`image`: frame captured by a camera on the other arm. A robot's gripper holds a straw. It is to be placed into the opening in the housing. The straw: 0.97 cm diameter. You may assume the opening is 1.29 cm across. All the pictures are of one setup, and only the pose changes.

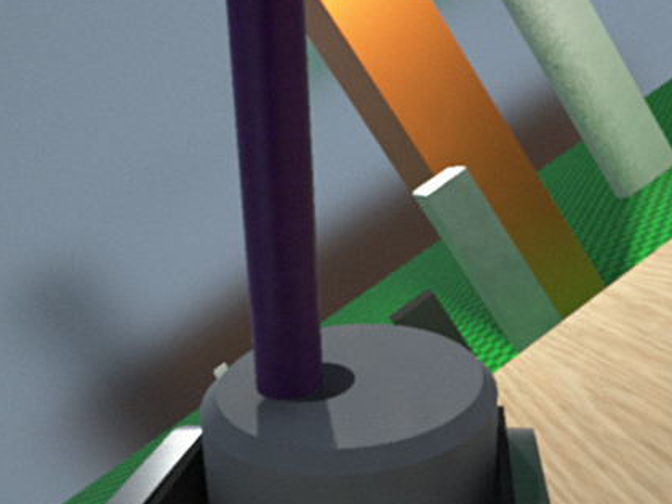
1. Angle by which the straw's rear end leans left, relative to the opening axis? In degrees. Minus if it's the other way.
0

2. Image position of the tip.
(290, 383)

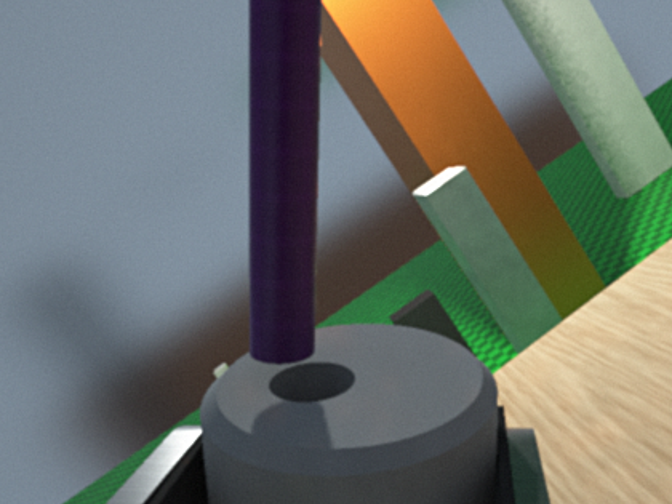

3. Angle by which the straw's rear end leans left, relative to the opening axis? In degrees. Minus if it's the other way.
-4

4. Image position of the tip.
(282, 351)
